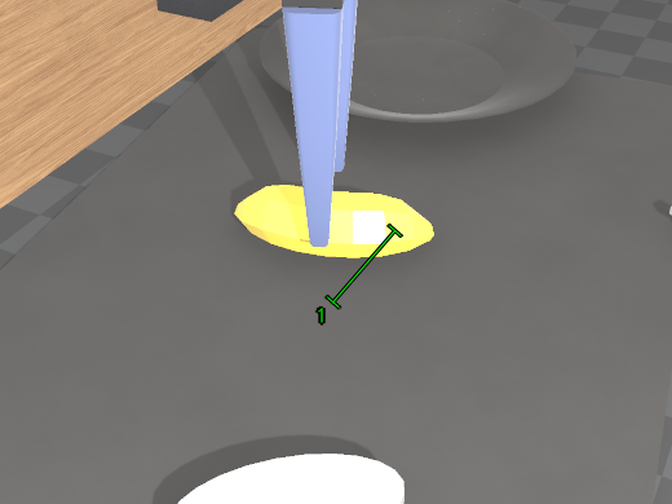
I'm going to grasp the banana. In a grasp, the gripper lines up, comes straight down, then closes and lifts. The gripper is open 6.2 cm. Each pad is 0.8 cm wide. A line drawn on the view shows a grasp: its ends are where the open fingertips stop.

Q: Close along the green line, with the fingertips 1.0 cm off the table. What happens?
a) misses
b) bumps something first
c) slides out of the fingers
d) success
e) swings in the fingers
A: b
